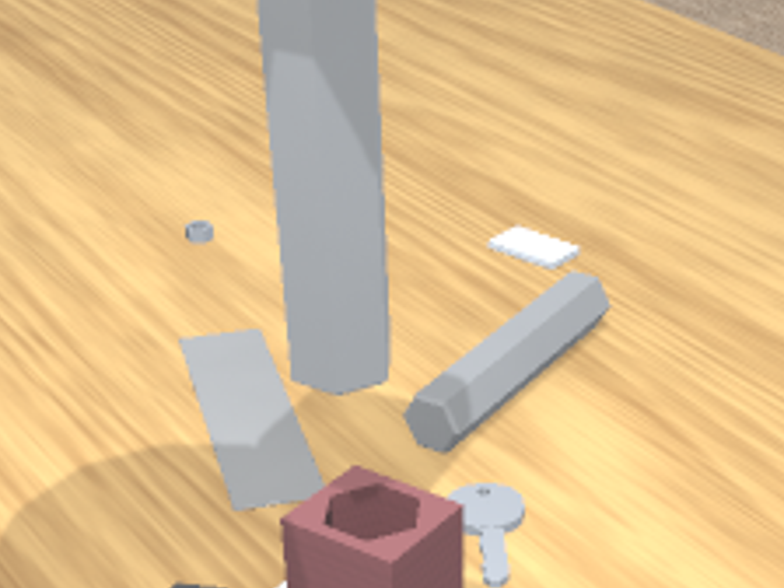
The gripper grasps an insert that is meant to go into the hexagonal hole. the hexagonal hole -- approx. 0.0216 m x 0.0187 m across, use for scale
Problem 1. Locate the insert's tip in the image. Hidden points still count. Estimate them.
[342, 371]
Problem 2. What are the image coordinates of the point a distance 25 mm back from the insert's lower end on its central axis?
[333, 248]
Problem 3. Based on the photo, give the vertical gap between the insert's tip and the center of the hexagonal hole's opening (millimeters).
30.7 mm
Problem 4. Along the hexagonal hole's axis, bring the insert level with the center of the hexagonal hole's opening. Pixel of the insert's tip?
[350, 507]
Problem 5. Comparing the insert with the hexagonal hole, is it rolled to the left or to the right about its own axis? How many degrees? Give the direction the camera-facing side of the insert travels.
right, 3 degrees
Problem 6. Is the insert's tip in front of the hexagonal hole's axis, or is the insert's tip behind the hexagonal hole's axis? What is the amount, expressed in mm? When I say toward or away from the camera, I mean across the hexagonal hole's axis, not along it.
behind, 1.9 mm
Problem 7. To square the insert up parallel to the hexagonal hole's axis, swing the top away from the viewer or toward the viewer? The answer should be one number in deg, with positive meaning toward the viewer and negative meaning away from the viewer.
-1
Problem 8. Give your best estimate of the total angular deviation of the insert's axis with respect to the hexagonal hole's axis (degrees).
1 degree
